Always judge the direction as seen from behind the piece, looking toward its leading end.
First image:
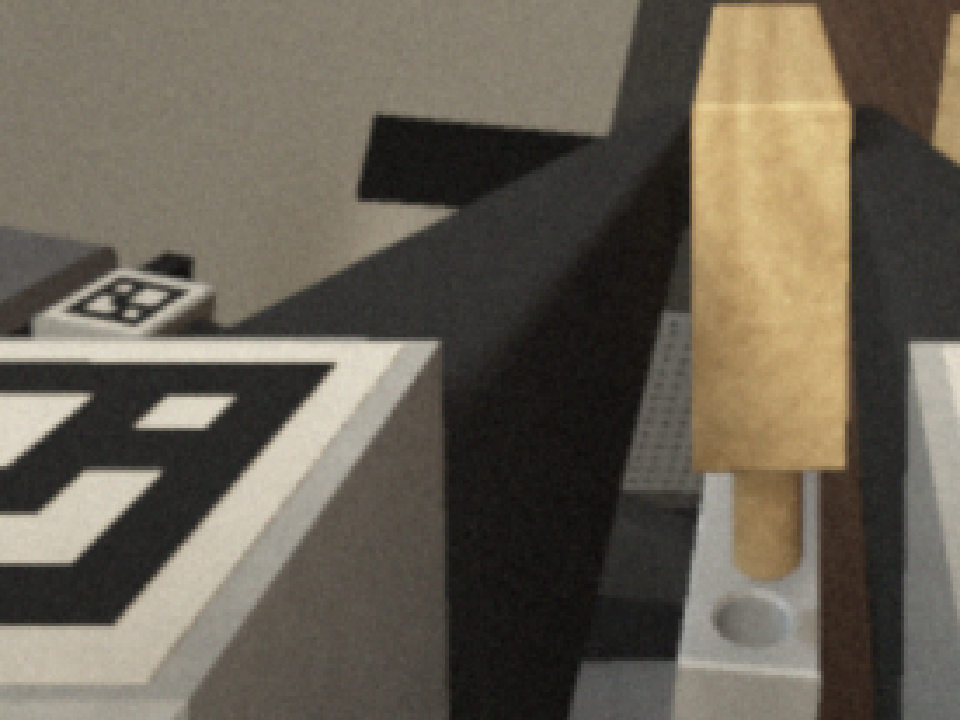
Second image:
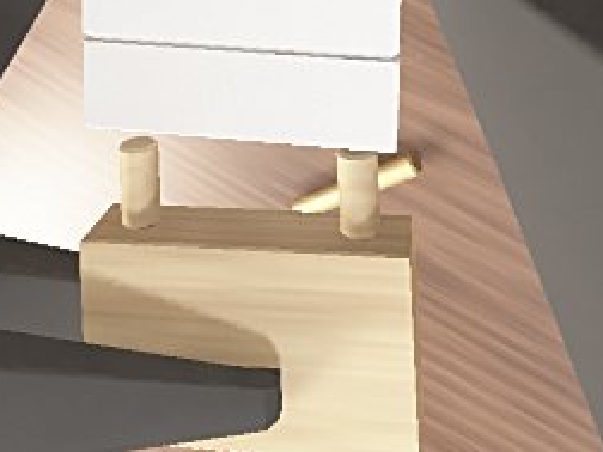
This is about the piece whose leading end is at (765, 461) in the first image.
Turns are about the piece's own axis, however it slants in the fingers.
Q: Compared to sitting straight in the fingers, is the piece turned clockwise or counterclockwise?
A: Counterclockwise
